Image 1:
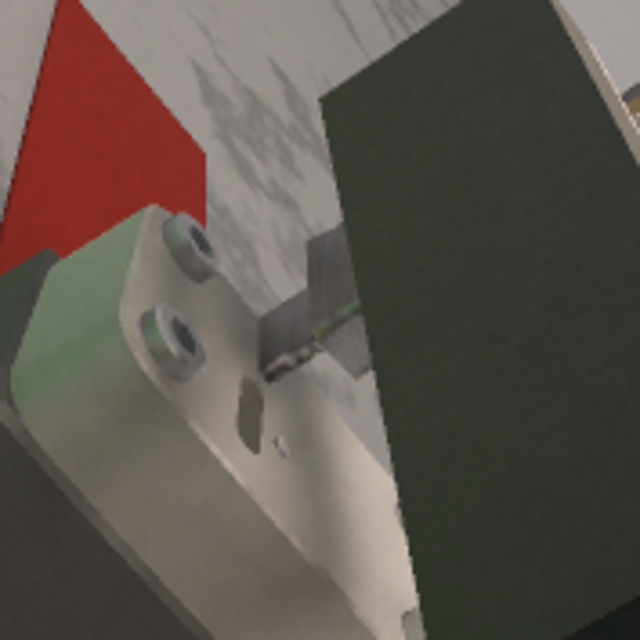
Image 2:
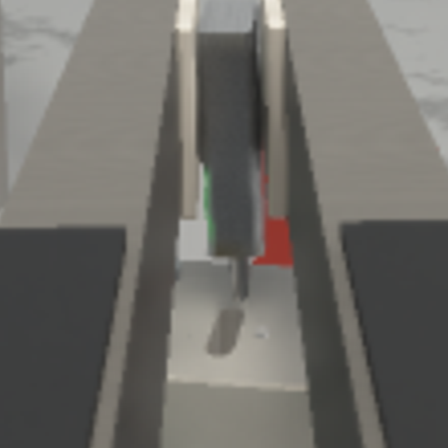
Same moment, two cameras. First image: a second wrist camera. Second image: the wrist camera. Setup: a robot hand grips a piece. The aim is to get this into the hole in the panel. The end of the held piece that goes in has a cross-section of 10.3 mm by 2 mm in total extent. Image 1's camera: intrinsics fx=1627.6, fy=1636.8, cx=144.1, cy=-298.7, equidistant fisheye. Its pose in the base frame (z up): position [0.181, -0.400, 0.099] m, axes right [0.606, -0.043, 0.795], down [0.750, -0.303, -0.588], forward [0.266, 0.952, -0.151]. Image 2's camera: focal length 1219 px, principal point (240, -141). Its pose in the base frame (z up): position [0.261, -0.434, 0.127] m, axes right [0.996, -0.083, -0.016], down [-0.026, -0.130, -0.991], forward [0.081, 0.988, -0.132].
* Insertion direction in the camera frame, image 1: [-0.79, 0.59, 0.15]
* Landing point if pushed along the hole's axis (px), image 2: (242, 288)
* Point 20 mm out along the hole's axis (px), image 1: (439, 298)
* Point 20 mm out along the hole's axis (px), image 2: (222, 177)
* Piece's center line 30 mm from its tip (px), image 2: (230, 65)
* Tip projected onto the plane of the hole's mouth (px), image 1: (257, 354)
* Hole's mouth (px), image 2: (225, 331)
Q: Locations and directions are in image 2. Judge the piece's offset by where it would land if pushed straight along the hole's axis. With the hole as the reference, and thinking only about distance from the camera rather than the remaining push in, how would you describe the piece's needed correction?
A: Closer to the camera
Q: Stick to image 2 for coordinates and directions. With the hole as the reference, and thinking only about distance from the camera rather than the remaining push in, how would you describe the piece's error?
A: Further from the camera than the target
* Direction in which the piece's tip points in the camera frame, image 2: [0.05, 0.99, 0.16]
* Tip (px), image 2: (241, 282)
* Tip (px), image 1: (264, 350)
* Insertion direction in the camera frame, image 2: [0.02, 0.99, 0.13]
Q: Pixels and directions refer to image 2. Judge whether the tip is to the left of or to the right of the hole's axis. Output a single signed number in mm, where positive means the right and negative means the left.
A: 2.2
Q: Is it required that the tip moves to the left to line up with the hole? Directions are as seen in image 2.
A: Yes
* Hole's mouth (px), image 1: (250, 413)
